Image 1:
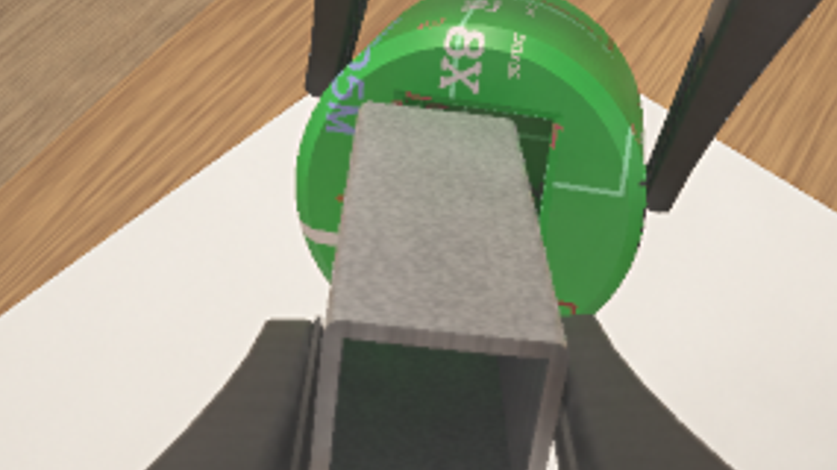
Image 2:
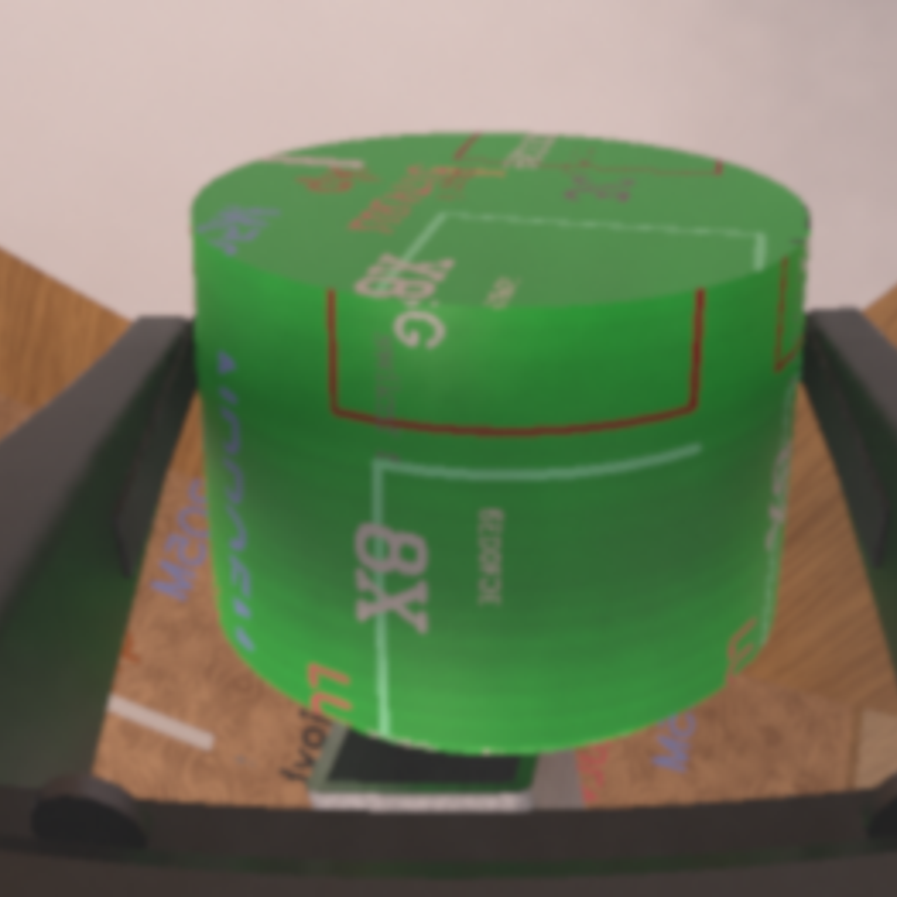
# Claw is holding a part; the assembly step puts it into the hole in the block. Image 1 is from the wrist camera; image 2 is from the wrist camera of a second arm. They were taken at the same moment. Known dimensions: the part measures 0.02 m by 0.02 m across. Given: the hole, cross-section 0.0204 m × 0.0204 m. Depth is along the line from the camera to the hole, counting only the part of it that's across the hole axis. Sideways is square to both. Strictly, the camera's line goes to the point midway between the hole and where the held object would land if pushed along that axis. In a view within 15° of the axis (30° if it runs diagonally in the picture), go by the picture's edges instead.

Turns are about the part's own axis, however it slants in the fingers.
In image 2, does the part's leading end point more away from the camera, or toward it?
Toward
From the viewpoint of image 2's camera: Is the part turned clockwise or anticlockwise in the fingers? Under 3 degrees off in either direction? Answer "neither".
Anticlockwise
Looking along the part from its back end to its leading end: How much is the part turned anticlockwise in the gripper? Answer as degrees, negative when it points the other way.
-8
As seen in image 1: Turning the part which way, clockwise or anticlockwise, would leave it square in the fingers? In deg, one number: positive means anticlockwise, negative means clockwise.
+8
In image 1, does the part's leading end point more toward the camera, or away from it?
Away
